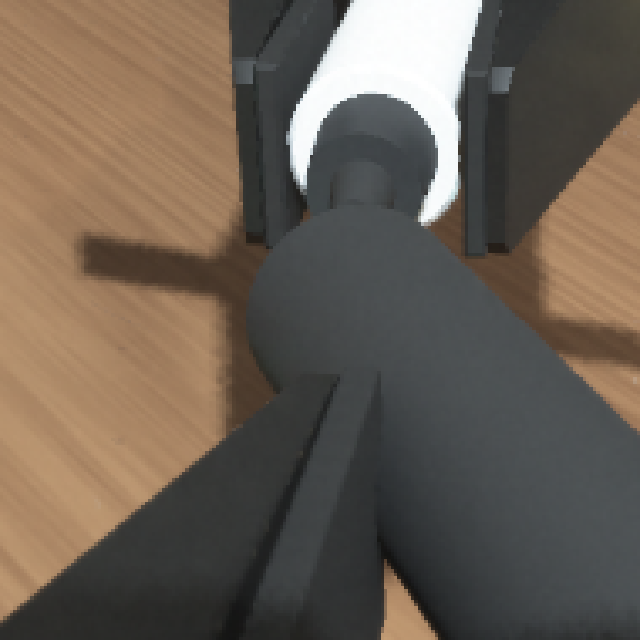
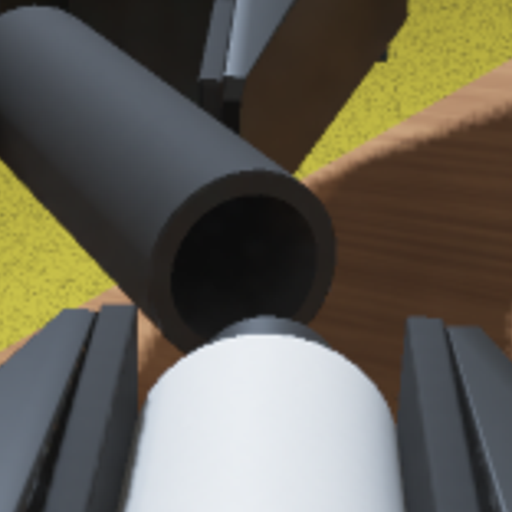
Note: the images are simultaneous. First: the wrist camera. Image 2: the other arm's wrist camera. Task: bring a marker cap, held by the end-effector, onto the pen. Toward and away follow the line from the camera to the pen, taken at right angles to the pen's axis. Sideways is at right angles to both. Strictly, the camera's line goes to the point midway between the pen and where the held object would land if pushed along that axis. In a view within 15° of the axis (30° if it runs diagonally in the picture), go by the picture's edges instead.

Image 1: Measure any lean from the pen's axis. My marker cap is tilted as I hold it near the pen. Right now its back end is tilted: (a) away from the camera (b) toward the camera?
b
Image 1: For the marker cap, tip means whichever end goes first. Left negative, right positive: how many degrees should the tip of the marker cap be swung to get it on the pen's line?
23°
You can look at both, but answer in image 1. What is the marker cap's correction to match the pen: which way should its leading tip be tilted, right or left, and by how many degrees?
Right, 23 degrees
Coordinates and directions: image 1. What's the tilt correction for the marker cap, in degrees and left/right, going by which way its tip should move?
23° right
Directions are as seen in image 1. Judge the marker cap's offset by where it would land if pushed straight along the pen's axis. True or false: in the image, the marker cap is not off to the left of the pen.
True
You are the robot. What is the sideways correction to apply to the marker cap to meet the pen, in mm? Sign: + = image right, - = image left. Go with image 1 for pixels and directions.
-2.4 mm
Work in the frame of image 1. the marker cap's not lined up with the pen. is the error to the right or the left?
to the right
